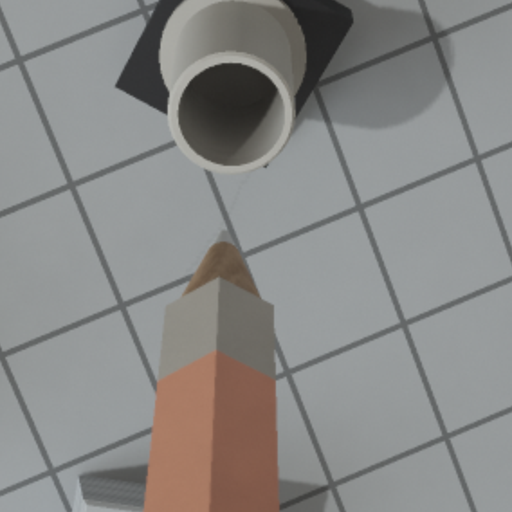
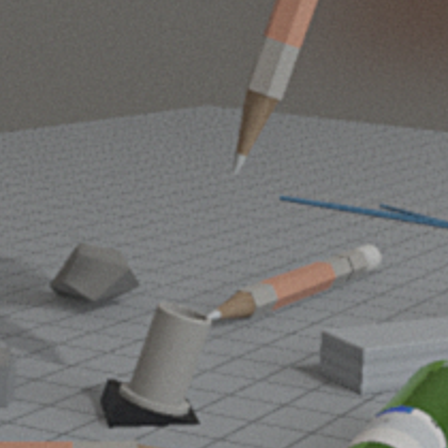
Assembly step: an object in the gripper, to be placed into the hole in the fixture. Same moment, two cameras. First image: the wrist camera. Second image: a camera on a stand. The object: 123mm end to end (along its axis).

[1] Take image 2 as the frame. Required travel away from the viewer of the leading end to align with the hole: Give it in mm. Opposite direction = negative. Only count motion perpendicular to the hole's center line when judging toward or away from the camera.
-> 0.6
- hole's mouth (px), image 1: [231, 115]
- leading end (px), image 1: [224, 234]
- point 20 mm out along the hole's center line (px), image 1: [229, 172]
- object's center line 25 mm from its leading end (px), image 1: [219, 341]
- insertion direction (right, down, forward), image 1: [-0.01, -0.45, 0.89]
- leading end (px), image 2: [233, 174]
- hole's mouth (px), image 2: [185, 311]
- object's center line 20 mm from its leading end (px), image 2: [258, 104]
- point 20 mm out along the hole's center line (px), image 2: [210, 242]
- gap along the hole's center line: 39.5 mm
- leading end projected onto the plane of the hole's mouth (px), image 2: [185, 312]
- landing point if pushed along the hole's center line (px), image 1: [228, 111]
